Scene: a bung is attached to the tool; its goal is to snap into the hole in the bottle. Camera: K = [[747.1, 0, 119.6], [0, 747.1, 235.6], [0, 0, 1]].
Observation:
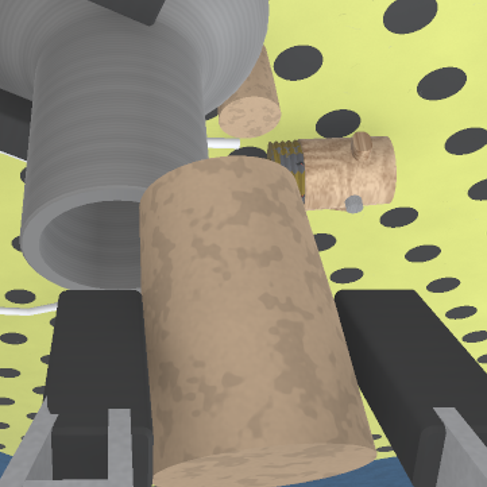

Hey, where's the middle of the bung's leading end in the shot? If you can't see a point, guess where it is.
(217, 200)
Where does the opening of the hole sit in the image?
(117, 248)
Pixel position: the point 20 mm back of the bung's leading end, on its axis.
(239, 330)
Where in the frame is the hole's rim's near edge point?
(111, 200)
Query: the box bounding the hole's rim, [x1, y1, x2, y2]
[39, 200, 196, 289]
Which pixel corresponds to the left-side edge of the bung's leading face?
(139, 208)
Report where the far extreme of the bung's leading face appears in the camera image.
(213, 237)
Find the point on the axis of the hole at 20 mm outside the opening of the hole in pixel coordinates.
(117, 361)
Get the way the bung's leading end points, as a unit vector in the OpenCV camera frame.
[-0.08, -0.88, 0.47]
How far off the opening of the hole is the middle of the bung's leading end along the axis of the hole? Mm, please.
2.0 mm
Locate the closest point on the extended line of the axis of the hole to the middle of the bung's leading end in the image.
(117, 259)
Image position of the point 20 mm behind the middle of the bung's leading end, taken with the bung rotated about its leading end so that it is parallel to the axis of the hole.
(229, 323)
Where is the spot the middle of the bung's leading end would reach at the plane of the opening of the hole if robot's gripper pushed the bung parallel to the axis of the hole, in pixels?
(216, 189)
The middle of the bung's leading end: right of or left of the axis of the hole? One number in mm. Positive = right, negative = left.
15.5
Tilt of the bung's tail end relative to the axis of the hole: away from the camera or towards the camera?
away
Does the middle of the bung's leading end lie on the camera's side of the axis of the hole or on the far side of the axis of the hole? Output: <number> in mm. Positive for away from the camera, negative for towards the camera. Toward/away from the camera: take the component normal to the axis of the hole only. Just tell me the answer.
-14.3
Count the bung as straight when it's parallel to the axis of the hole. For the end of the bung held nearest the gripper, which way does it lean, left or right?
right
